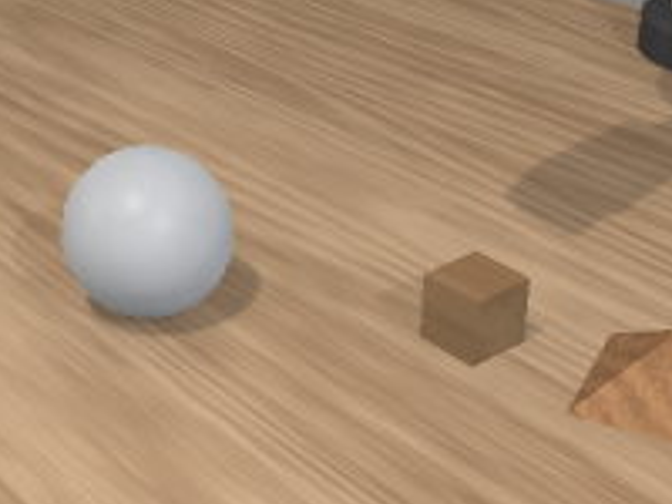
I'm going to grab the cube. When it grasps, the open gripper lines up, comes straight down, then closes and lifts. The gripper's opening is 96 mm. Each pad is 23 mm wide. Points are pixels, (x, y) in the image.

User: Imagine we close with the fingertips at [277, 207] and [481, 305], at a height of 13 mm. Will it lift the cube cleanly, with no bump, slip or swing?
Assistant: No
